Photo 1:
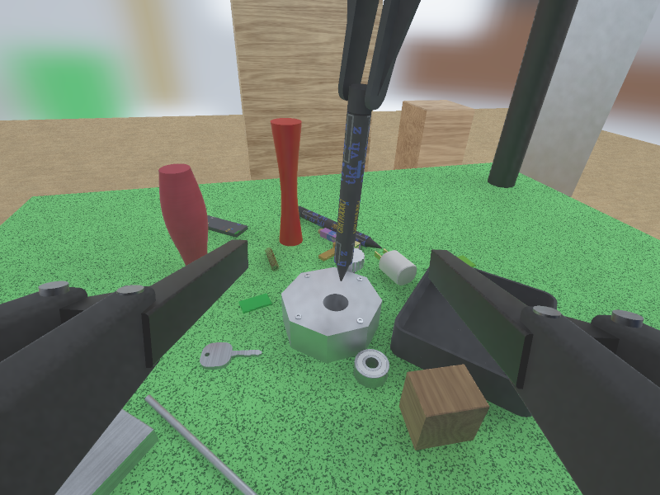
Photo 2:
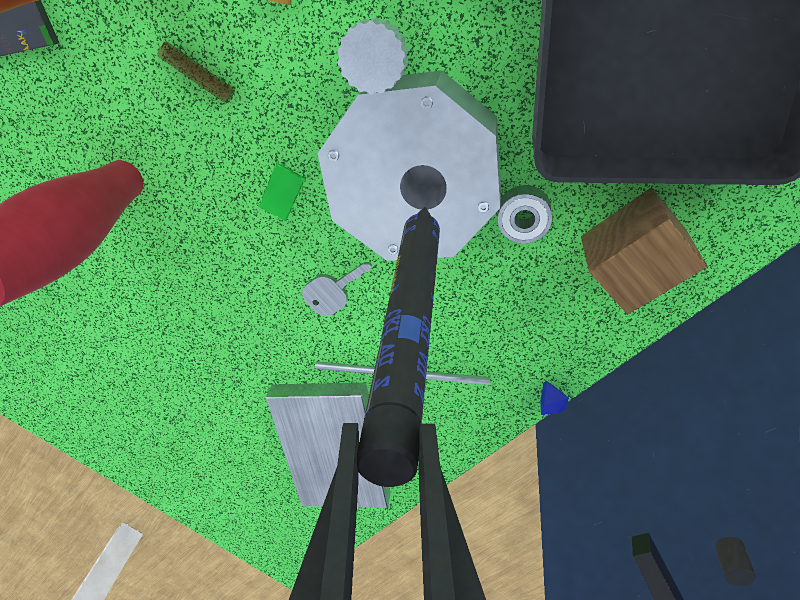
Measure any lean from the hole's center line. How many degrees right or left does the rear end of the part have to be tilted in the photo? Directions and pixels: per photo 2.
3.2° left.

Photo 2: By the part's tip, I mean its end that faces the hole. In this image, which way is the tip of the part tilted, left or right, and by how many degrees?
Left, 3.2 degrees

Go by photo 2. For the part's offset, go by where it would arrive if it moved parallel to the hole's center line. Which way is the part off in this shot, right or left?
It's off to the right.

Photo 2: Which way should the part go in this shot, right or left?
It should go left.

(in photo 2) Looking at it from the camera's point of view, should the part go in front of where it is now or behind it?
behind
